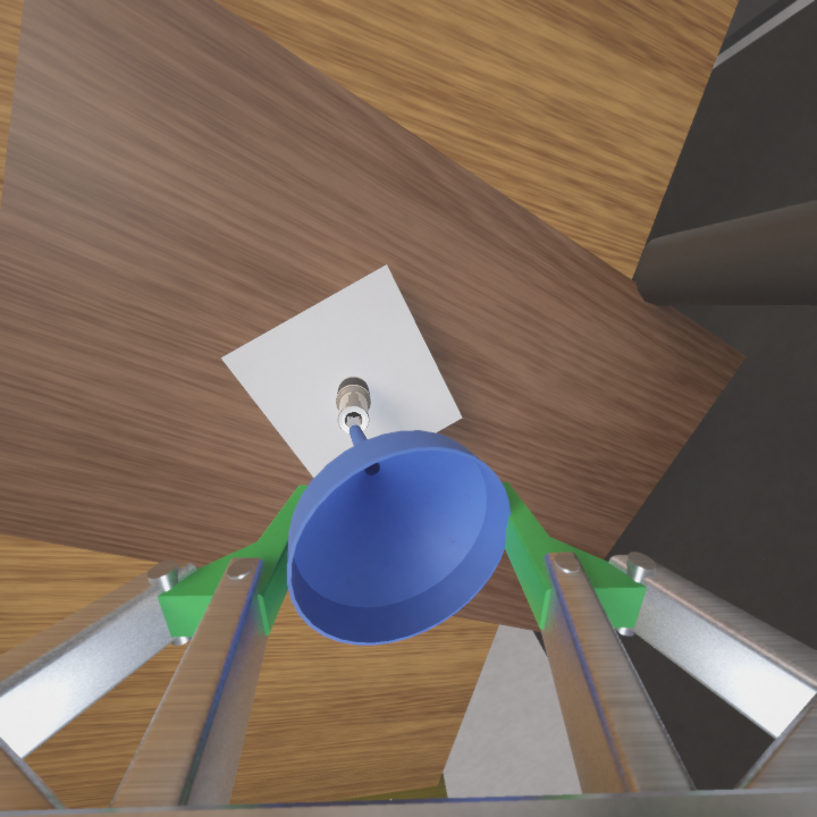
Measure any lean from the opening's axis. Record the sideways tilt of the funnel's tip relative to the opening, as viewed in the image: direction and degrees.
Left, 9.2°
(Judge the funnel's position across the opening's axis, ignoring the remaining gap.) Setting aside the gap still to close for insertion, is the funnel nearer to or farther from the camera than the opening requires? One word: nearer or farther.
farther
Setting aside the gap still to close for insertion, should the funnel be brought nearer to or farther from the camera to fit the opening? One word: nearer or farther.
nearer
